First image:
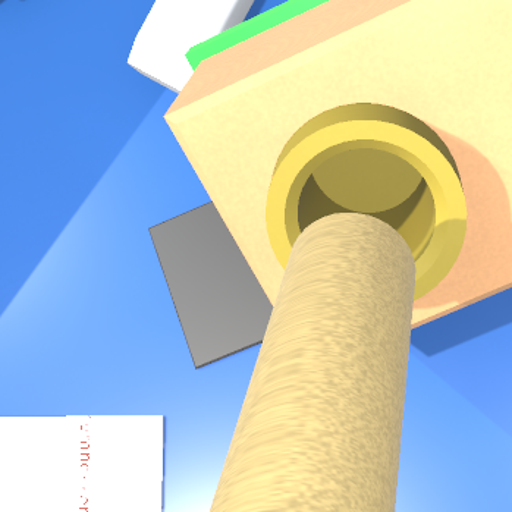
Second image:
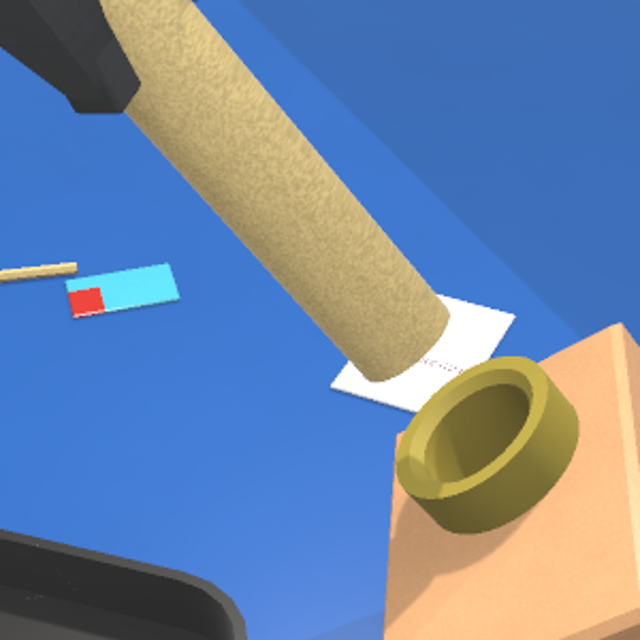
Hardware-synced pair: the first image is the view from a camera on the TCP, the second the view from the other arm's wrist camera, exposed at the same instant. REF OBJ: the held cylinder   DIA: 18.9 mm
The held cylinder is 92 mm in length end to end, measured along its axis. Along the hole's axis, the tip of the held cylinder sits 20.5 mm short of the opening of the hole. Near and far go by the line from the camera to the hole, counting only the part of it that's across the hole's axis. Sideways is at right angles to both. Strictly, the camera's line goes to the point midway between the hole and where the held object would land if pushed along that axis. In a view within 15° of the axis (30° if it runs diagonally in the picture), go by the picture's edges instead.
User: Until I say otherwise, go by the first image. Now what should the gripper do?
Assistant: Swing the held cylinder's rear end 4° right and 5° toward the camera, pivoting on its tip. Shift the held cylinder 2.1 mm right. Then guide it straight in.
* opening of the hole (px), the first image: [367, 220]
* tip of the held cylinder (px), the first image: [352, 271]
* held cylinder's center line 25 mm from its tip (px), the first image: [334, 360]
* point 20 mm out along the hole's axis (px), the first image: [366, 266]
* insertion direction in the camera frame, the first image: [-0.08, -0.50, 0.86]
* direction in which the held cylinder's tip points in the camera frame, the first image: [0.00, -0.57, 0.82]
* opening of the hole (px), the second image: [469, 425]
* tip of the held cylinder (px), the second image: [406, 343]
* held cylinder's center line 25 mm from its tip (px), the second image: [315, 238]
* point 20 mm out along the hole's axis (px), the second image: [405, 353]
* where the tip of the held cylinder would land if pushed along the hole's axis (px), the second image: [471, 417]
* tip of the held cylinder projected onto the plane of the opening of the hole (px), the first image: [354, 223]
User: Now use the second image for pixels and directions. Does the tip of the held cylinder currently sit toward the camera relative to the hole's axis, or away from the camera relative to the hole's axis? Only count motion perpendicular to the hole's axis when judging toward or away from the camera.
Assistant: away
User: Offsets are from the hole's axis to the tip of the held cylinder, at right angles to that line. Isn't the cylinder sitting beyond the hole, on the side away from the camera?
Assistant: Yes
